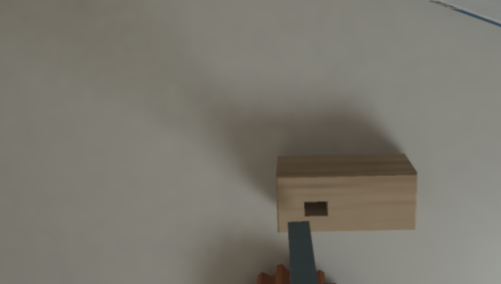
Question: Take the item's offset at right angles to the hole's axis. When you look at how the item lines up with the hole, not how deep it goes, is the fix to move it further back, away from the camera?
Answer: No
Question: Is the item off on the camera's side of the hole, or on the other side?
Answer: the other side
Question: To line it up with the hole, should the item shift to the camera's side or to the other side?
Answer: the camera's side
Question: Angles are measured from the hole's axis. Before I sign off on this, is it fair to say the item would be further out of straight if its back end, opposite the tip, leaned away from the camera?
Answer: Yes
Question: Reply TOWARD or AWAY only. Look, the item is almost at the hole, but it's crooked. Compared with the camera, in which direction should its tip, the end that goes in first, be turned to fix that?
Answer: AWAY
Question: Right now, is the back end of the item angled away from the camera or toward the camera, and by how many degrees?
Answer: Away from the camera, 2 degrees
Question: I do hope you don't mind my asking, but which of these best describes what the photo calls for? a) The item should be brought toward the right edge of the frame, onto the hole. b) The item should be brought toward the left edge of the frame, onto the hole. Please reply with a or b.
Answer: a
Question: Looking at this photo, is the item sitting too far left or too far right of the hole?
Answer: It's sitting too far left.
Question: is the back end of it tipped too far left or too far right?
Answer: right
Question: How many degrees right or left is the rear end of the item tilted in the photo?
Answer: 2° right.
